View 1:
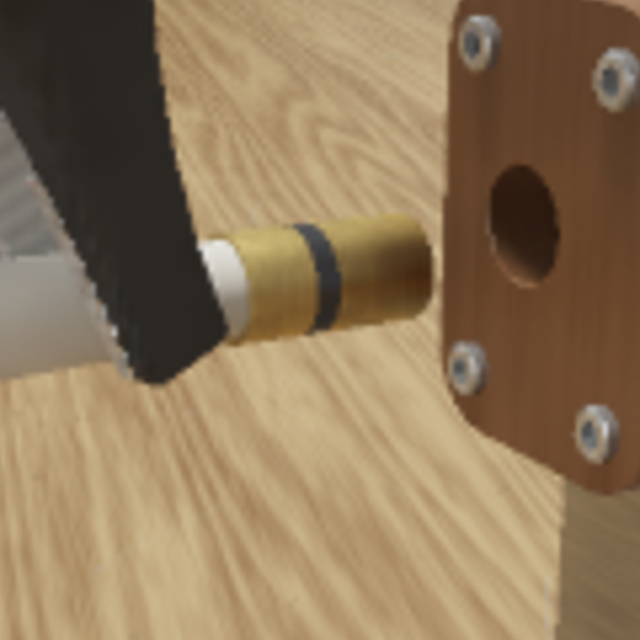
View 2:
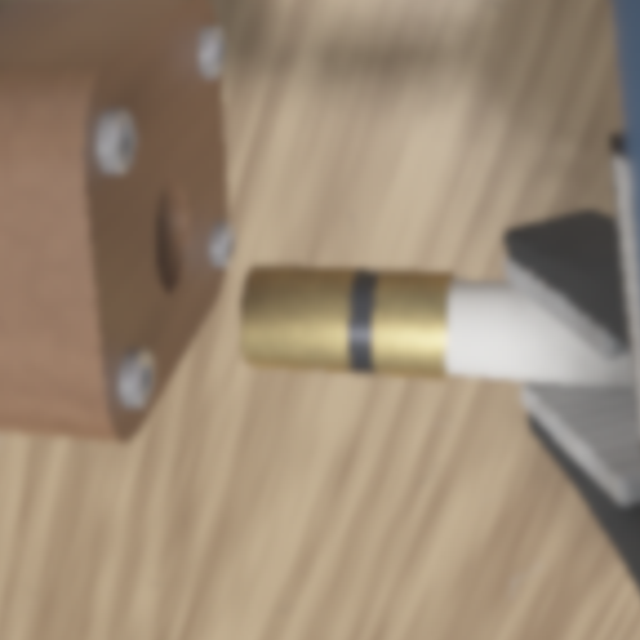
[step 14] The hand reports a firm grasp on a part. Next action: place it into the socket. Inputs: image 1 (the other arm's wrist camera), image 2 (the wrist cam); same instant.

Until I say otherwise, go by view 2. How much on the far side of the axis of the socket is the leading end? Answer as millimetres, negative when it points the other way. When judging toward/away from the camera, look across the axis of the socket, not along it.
8.4
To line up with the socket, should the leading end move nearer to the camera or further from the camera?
nearer
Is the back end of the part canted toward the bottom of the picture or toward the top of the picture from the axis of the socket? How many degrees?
0.0°
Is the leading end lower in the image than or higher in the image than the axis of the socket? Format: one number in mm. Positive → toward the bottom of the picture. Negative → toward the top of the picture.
6.7
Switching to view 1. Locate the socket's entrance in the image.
[522, 225]
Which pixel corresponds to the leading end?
[407, 265]
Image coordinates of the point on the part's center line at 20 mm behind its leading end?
[192, 294]
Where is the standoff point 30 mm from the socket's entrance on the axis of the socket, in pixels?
[187, 266]
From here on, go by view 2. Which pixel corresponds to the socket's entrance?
[172, 234]
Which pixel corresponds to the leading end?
[250, 315]
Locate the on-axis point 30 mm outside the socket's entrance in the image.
[555, 246]
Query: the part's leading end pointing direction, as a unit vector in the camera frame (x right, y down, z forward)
[-0.94, -0.04, 0.34]
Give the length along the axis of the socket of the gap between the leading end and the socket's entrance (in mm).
5.0
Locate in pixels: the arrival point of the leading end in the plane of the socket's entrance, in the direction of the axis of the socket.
[195, 312]
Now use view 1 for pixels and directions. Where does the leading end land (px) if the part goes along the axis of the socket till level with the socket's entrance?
[457, 259]
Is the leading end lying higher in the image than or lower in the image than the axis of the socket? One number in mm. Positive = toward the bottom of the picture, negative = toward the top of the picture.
2.1
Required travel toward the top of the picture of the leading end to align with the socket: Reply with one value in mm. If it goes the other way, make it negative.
2.1
